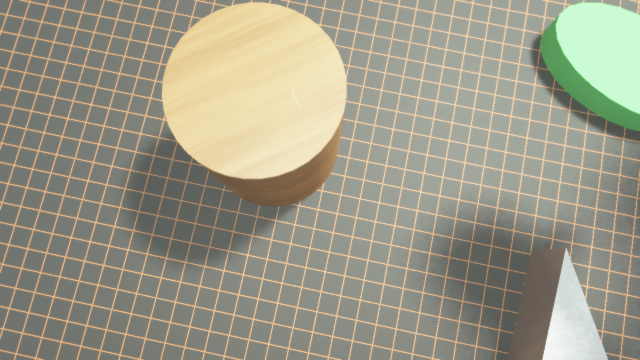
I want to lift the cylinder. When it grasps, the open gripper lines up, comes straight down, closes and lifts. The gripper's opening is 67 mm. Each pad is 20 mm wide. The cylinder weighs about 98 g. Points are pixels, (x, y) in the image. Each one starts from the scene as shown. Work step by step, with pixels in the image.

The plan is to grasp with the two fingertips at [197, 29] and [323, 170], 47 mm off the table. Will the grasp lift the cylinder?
Way in: clear.
The fingers overlap it by 21 mm from their tips.
Width at the pads: 55 mm
Once gripped, the pads press on it head-on.
Weight: about 98 g
Center of mass: [266, 120], 2 mm horizontally from the middle of where it's gripped
The pads can hold that.
Answer: Yes

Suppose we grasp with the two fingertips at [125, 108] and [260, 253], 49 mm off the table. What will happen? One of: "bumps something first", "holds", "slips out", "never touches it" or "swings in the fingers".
Way in: clear.
The fingers overlap it by 19 mm from their tips.
They meet a corner or a slope.
That's too steep for friction to hold.
Answer: slips out

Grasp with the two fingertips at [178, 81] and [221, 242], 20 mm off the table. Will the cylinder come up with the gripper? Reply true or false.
Way in: clear.
The fingers overlap it by 48 mm from their tips.
They meet a corner or a slope.
That's too steep for friction to hold.
Answer: false

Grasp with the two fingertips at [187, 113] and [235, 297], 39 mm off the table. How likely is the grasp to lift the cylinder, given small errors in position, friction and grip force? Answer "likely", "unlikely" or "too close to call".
Way in: a finger hits the cylinder at [188, 53].
Answer: unlikely

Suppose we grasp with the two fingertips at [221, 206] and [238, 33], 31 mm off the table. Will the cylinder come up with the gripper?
Way in: clear.
The fingers overlap it by 37 mm from their tips.
Width at the pads: 55 mm
Once gripped, the pads press on it about 5° from head-on.
Weight: about 98 g
Center of mass: [266, 120], 14 mm horizontally from the middle of where it's gripped
The pads can hold that.
Answer: Yes
